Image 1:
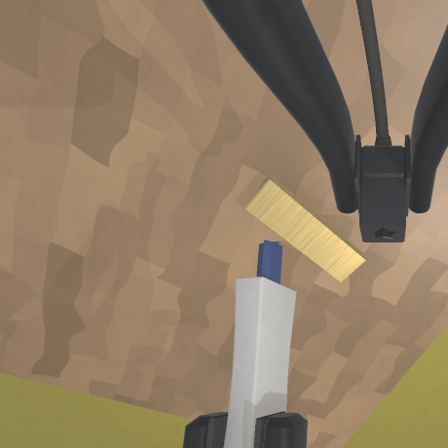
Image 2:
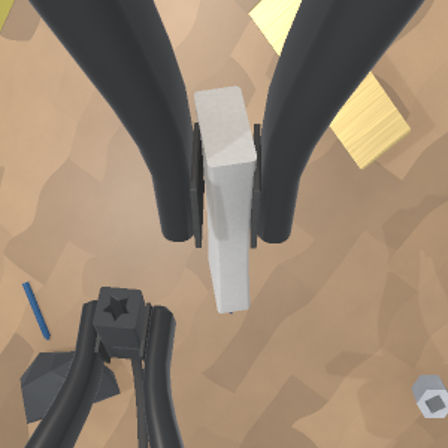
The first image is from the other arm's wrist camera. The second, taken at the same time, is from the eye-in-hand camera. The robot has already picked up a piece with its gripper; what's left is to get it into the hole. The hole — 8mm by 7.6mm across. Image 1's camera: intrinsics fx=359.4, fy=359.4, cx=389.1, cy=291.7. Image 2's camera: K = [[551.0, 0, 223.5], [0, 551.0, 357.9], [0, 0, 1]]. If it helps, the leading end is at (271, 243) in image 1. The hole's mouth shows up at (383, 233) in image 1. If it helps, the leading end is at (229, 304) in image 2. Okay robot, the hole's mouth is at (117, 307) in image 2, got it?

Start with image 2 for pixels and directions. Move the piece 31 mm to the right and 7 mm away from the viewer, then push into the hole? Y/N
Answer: No. That move goes the wrong way. Twist the piece 15.4 deg clockwise, as seen from its tail end. Shift the piece 31 mm to the left and 7 mm away from the viewer. Then slide it straight in.
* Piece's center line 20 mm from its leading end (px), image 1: (266, 313)
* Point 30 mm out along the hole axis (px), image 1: (382, 344)
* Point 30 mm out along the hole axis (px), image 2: (92, 246)
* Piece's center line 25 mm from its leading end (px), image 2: (228, 255)
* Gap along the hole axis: 2 mm
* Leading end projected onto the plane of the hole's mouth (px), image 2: (229, 307)
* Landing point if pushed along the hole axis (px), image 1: (271, 238)
